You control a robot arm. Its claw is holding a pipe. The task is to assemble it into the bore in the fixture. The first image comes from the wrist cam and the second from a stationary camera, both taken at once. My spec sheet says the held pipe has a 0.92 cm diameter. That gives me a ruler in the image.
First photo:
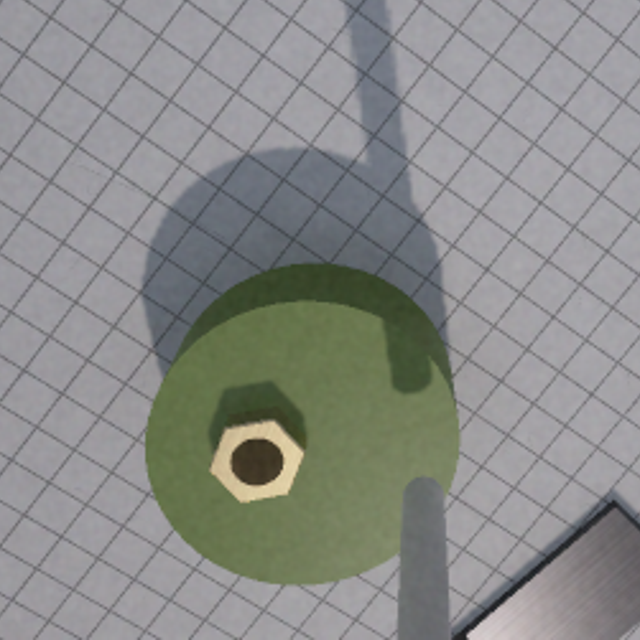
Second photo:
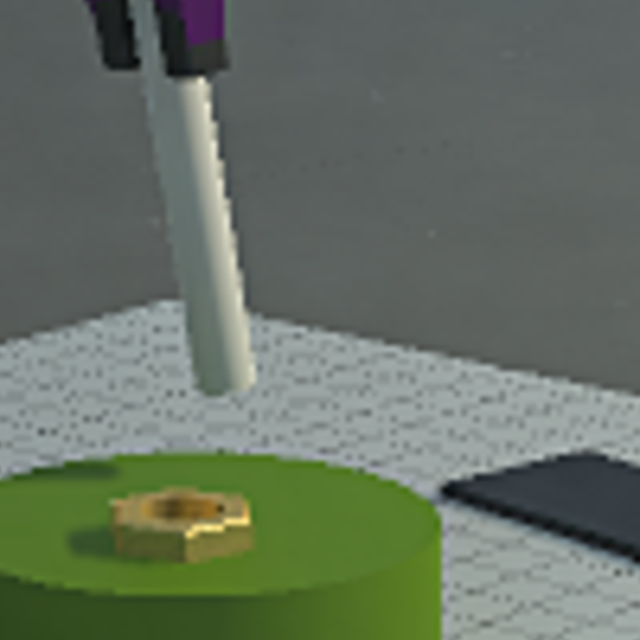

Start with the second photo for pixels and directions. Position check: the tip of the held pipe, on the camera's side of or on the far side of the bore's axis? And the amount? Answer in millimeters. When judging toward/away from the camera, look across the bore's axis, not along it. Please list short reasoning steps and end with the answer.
The second photo: tip at (226, 385), bore at (181, 509)
The first photo: tip at (423, 497), bore at (257, 462)
Let g be the gap along the axis, d the offset away from the second photo's camera, and s the offset to the right in the second photo
s ≈ 6.8 mm
In the second photo it looks 18.3 mm out along the axis: 0.96 g + 0.28 d = 18.3
In the first photo it looks 36.8 mm across the axis (right is positive): 0.95 d + 0.32 s = 36.8
Solving: g = 8.4 mm, d = 36.4 mm
So: far side, 36.4 mm
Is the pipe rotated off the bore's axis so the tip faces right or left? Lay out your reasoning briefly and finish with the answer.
Tip at (226, 385)
30 mm back along its center line: (193, 194)
If it were straight, that would be at (224, 189)
The difference has a component of 30.7 px left
At about 6.71 px/mm, that's 30.7 / 6.71 = 4.6 mm
Its tail end leans asin(4.6 / 30) = 9° that way, so its tip points right
So: right
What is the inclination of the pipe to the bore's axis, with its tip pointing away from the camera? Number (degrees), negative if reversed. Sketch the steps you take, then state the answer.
If it were straight, the pipe would be seen about 75° from end-on
It's seen about 73° from end-on
Its tail end leans 75 - 73 = 2° towards the camera, so its tip points away from the camera
So: 2
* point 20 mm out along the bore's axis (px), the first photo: (239, 534)
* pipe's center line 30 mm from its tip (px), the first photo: (423, 603)
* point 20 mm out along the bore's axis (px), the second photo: (179, 371)
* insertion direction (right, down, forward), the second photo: [0.02, 0.99, 0.14]
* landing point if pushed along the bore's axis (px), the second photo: (227, 439)
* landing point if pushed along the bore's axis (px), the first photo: (421, 470)
